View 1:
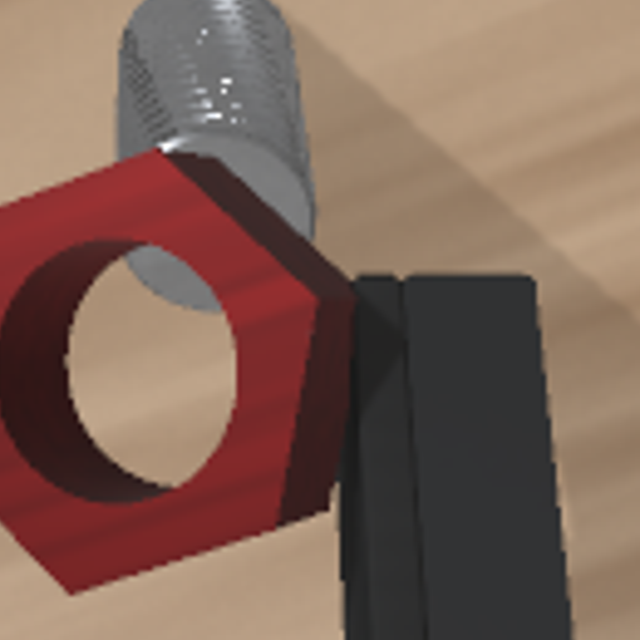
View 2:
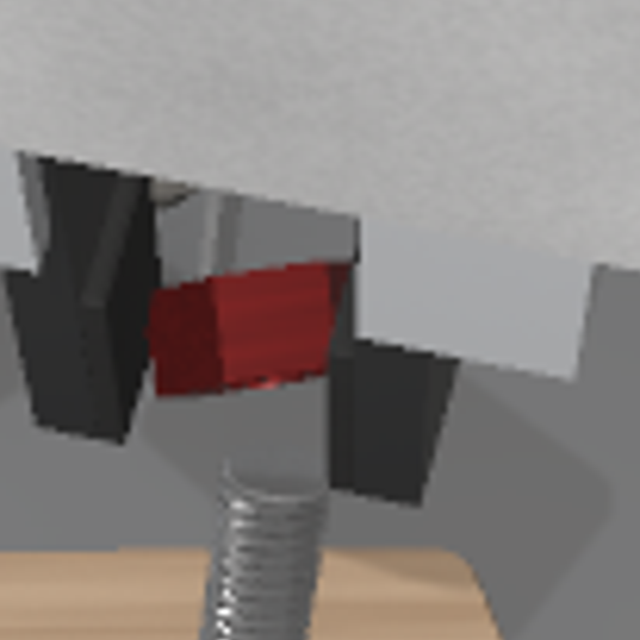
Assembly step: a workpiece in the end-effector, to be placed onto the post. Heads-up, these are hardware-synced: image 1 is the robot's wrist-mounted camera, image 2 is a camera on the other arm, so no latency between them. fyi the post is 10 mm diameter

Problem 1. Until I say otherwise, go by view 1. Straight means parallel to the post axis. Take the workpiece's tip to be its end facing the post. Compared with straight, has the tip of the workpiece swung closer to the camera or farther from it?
farther
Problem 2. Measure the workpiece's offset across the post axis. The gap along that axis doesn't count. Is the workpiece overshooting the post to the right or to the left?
left
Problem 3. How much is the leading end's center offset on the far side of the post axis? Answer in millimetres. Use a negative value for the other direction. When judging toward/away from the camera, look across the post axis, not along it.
+2.3
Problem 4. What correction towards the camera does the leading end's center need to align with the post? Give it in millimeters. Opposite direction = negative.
+2.3
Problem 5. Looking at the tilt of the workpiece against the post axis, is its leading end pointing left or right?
right
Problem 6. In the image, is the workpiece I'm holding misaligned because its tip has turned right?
Yes
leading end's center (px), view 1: (179,362)
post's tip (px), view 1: (215,224)
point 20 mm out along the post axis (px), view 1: (229,453)
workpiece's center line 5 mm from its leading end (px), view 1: (141,366)
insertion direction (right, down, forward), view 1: [0.00, -0.31, 0.95]
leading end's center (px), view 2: (264,384)
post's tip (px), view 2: (278,468)
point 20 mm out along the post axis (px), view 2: (310,247)
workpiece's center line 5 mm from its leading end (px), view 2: (257,321)
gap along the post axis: 8.7 mm
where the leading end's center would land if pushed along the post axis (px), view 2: (251,477)
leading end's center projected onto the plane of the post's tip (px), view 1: (177,269)
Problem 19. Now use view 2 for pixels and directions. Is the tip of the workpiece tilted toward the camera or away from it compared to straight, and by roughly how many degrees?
Toward the camera, 30°
